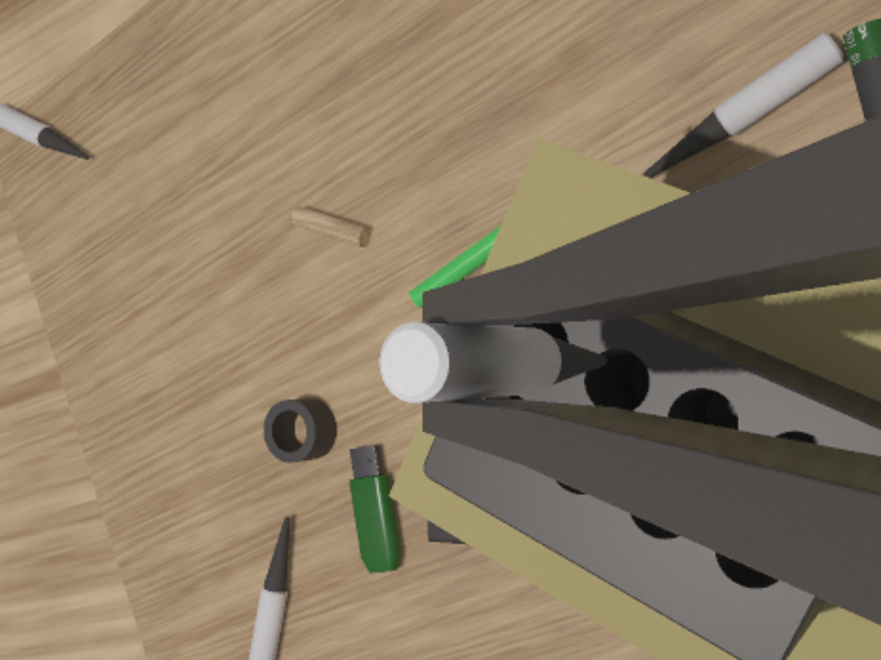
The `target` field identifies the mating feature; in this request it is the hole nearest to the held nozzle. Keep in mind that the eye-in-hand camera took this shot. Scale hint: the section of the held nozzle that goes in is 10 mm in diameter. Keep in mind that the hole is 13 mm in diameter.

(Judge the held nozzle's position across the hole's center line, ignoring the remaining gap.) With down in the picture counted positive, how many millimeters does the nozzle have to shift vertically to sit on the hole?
4.3 mm
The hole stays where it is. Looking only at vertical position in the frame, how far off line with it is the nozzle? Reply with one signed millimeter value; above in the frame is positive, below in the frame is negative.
+4.3 mm
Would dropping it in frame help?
Yes
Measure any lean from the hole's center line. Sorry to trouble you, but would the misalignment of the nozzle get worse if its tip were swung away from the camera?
No
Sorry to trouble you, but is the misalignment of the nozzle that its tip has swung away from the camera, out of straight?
No
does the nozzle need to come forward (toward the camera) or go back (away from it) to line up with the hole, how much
forward, 0.9 mm
